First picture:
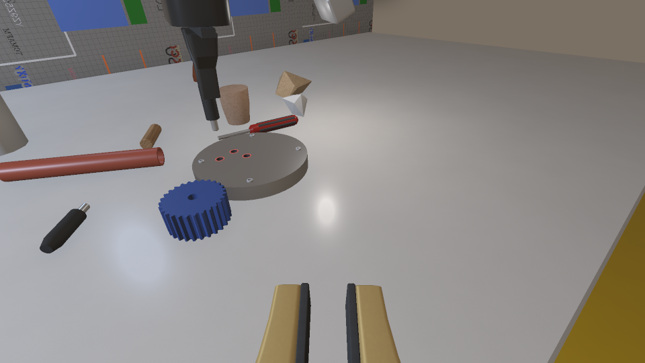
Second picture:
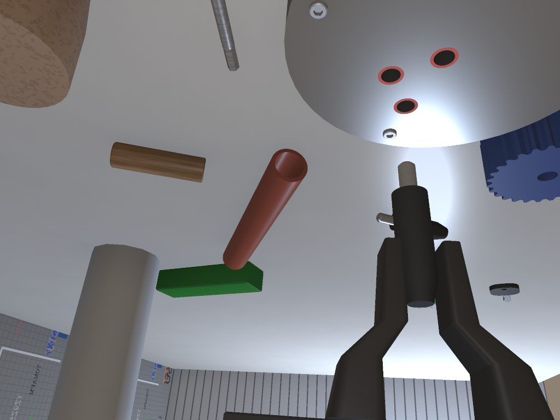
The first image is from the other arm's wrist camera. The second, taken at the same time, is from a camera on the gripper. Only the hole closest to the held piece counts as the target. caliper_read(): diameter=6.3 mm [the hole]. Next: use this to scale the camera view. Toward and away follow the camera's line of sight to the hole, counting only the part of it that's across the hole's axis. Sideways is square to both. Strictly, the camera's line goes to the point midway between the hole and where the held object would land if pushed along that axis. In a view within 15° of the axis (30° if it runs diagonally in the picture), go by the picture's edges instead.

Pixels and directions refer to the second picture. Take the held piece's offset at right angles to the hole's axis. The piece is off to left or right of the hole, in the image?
Left

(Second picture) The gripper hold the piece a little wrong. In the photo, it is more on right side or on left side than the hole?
Left side

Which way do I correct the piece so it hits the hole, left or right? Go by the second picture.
right

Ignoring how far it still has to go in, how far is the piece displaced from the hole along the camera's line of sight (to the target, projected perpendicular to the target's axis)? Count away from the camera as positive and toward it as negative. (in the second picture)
-3.1 mm

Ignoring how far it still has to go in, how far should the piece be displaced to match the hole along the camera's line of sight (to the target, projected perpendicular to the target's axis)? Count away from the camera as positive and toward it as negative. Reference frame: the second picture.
+3.1 mm
